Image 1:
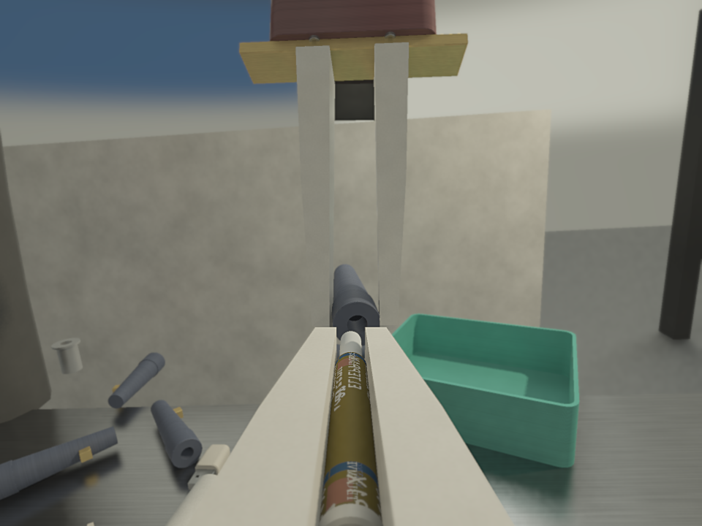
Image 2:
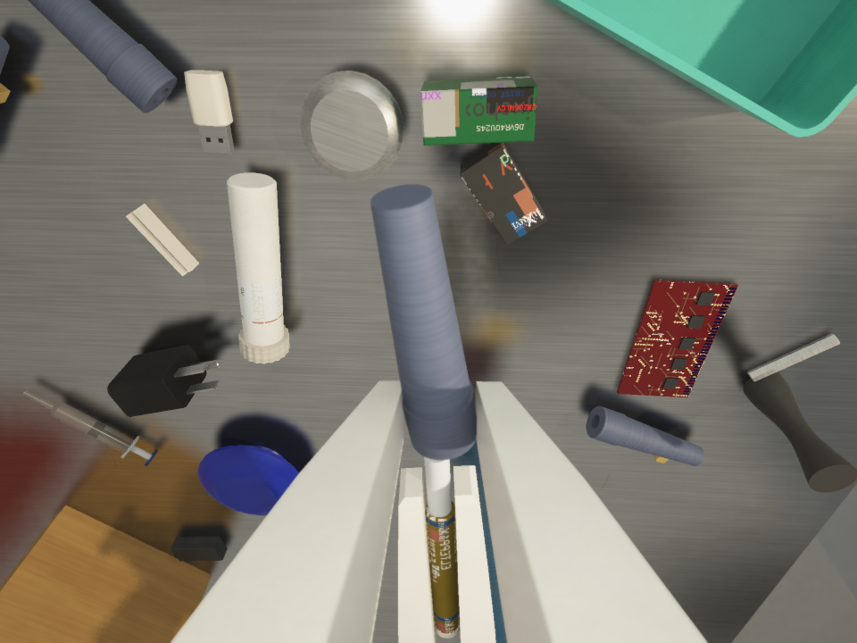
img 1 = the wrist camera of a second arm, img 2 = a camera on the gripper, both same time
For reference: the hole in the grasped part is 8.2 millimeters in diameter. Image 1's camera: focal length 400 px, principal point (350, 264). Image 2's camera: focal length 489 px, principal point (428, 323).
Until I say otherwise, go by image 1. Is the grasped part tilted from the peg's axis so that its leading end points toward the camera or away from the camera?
Away
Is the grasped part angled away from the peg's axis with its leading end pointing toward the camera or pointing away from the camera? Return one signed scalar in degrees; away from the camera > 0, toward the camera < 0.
7
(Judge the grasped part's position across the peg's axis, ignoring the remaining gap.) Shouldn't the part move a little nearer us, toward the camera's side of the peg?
No
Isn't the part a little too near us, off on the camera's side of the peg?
Yes
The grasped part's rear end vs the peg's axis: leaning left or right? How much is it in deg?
Left, 5 deg
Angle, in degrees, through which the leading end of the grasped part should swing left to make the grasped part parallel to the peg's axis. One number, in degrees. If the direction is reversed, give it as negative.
5
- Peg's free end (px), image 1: (350, 341)
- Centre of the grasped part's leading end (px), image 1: (357, 324)
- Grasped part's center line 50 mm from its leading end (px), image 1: (347, 285)
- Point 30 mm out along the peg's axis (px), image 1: (350, 318)
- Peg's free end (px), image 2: (436, 453)
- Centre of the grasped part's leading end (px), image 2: (444, 432)
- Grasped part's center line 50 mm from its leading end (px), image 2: (416, 283)
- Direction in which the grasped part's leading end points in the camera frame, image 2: [0.14, 0.80, 0.59]
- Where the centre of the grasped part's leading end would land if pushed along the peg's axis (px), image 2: (445, 460)
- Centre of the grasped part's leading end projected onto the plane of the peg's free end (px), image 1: (357, 333)
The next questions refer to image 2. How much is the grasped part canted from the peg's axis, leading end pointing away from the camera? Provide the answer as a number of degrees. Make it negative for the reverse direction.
7
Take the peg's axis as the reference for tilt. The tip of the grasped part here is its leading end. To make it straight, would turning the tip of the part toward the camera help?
Yes
